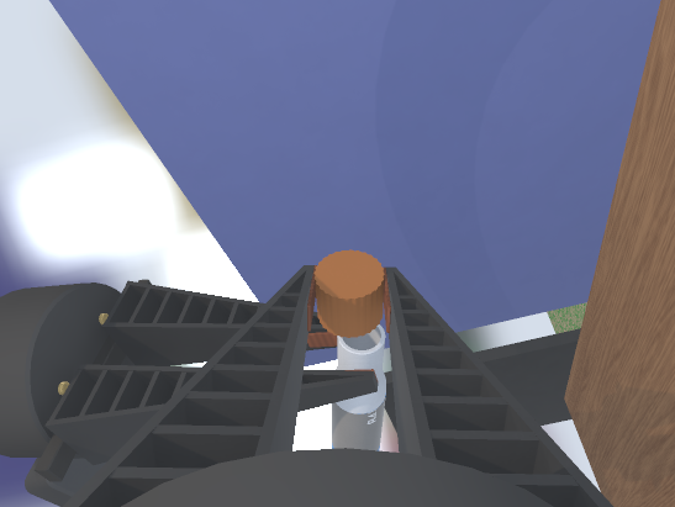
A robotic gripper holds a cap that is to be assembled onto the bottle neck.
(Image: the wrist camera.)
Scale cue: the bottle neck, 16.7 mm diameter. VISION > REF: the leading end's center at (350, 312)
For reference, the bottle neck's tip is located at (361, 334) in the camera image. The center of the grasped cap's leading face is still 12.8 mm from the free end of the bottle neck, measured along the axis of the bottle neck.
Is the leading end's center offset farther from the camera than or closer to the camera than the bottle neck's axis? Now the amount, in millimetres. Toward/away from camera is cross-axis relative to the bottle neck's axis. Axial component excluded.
1 mm closer
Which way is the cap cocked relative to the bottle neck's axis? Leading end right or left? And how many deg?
2° right
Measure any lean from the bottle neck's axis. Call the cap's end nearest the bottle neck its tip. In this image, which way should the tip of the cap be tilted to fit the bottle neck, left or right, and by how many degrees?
Left, 2 degrees
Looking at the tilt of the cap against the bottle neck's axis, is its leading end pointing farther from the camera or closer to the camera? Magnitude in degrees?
0°
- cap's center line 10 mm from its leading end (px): (349, 291)
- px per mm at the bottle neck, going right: 2.9
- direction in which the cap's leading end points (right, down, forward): [0.01, 0.71, 0.70]
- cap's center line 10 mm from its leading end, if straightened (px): (350, 291)
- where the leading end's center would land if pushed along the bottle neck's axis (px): (349, 336)
